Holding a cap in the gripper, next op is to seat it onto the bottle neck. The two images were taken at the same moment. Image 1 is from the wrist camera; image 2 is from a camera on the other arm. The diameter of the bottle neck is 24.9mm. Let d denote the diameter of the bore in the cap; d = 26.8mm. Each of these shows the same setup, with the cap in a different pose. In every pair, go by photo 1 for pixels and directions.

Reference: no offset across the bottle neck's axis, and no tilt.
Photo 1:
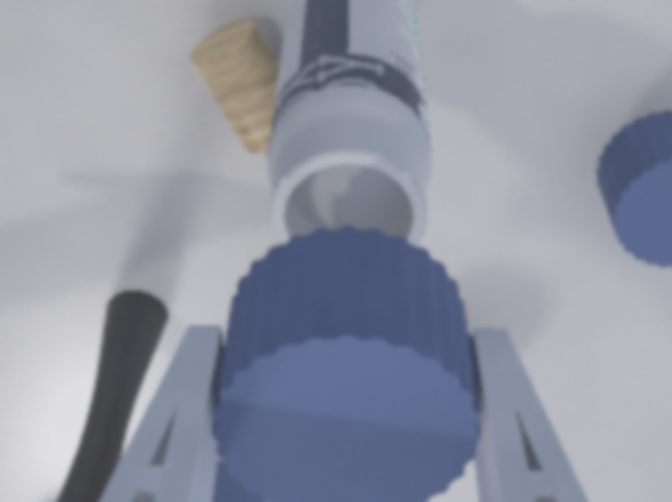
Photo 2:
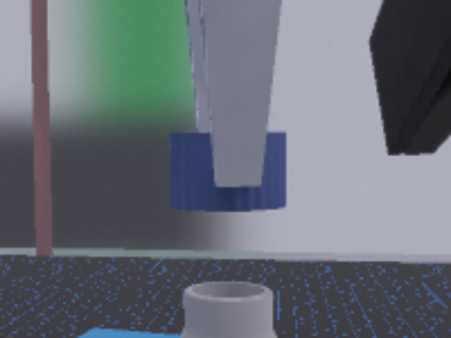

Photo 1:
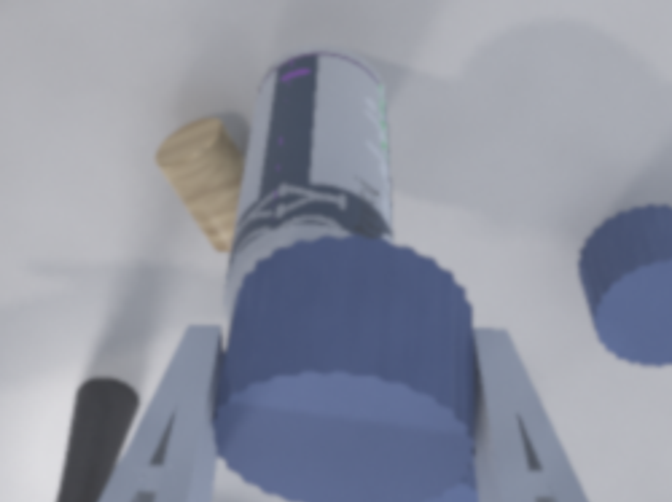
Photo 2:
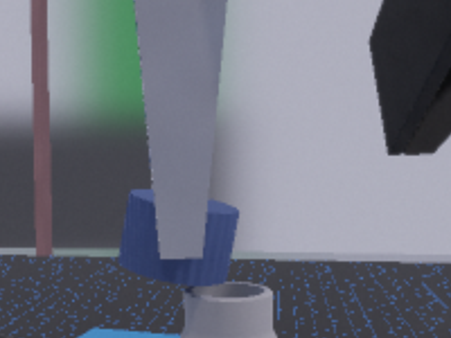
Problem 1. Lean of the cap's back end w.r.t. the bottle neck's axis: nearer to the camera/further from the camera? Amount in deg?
further, 11°

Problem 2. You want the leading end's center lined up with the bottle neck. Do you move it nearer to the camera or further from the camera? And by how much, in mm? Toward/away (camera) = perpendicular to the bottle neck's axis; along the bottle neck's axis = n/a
further, 15.7 mm
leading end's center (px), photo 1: [353, 315]
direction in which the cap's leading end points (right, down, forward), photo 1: [0.08, -0.70, 0.70]
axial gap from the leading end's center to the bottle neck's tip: 5.0 mm

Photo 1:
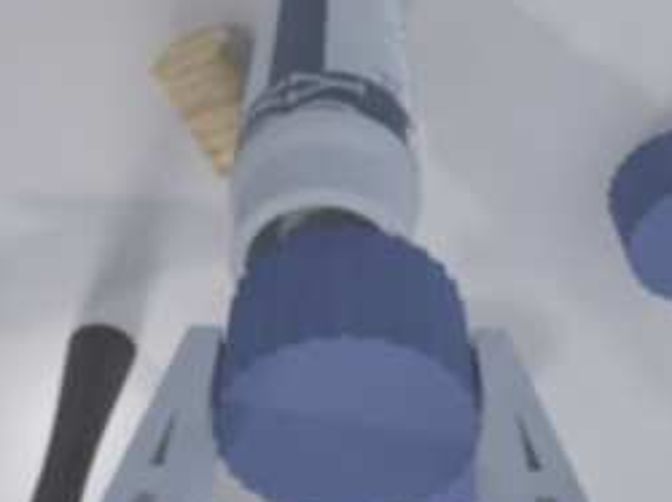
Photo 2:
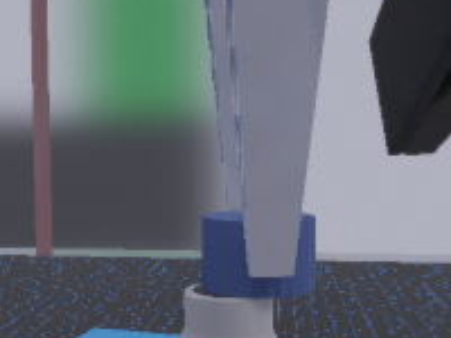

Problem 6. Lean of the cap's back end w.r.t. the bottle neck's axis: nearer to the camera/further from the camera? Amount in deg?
0°

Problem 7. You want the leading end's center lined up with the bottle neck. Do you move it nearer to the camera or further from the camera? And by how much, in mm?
nearer, 8.9 mm
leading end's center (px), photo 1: [347, 320]
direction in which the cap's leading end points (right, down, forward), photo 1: [0.01, -0.57, 0.82]
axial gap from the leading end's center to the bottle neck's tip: 0.2 mm

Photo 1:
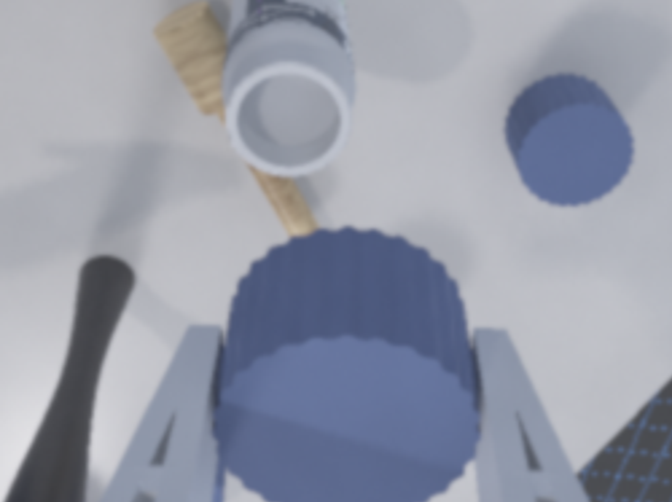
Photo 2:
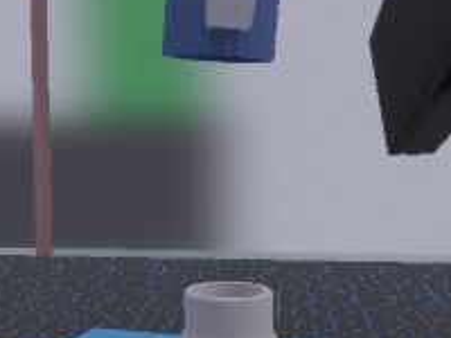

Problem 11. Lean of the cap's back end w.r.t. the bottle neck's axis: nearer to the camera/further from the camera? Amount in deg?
further, 4°

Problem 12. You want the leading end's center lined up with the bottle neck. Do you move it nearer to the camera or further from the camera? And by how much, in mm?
further, 1.5 mm
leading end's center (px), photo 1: [347, 320]
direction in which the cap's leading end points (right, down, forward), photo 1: [0.01, -0.57, 0.82]
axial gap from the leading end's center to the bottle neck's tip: 66.0 mm
